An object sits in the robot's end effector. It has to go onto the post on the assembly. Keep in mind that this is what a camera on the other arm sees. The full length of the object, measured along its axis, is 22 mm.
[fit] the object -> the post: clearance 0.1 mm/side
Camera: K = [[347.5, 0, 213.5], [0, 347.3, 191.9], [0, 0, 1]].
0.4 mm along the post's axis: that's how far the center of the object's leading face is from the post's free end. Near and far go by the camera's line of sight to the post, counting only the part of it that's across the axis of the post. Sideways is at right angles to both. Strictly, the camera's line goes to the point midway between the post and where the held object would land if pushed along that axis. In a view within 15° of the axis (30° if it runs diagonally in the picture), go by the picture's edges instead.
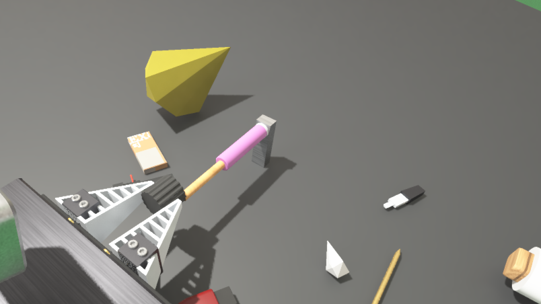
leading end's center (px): x=174, y=187
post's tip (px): x=182, y=197
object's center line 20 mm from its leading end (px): x=154, y=203
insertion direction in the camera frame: [0.64, -0.58, 0.51]
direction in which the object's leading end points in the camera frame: [0.66, -0.56, 0.50]
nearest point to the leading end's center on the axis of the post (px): x=182, y=197
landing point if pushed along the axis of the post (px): x=175, y=187
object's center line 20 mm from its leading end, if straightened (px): x=154, y=204
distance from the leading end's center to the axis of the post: 9 mm
